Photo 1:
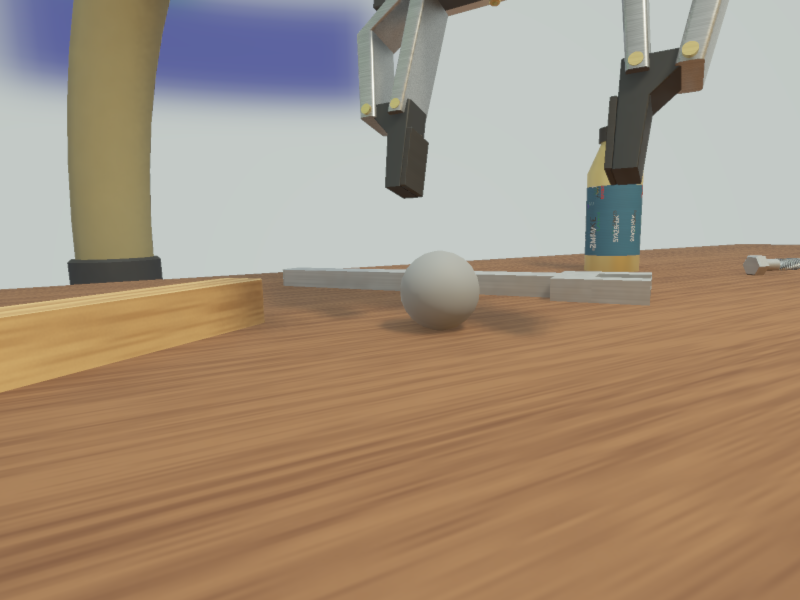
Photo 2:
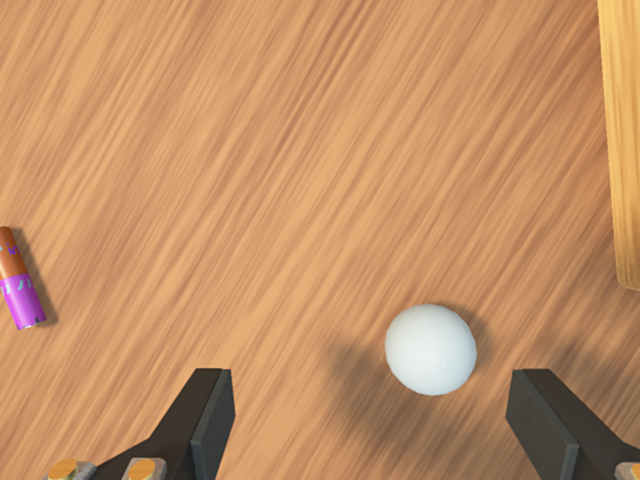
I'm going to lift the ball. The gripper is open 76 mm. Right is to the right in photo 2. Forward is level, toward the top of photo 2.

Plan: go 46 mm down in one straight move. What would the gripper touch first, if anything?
The ball
